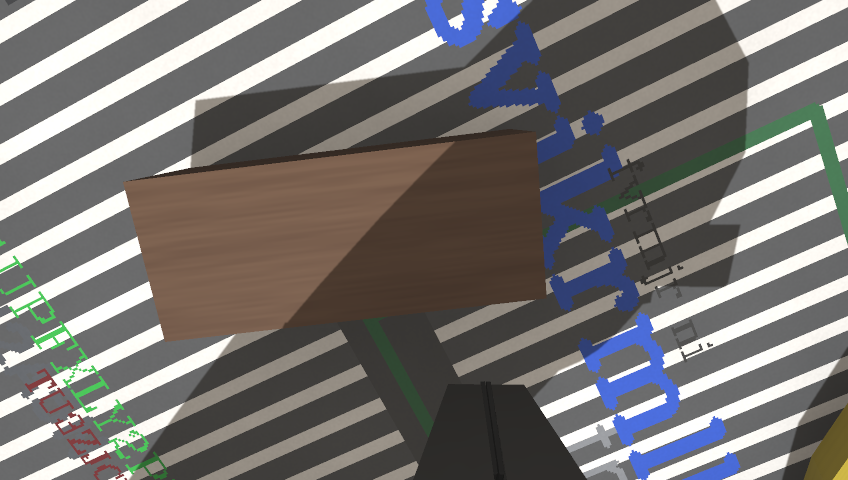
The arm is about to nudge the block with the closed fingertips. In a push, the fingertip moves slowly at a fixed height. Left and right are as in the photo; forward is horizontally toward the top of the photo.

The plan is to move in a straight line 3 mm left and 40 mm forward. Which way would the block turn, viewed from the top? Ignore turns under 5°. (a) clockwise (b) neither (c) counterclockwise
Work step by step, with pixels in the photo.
The push goes from (483, 398) to (475, 213).
In the photo, it goes mostly up.
The center of mass is at (351, 226). Projected to the push's height, it's at (346, 234).
The push's line passes right of the center of mass.
Pushing up, right of the center of mass, turns it counterclockwise.
Answer: c

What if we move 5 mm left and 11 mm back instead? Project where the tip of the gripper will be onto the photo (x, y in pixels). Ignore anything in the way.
(458, 443)

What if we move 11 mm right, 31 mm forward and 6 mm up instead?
(554, 265)

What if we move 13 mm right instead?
(544, 398)
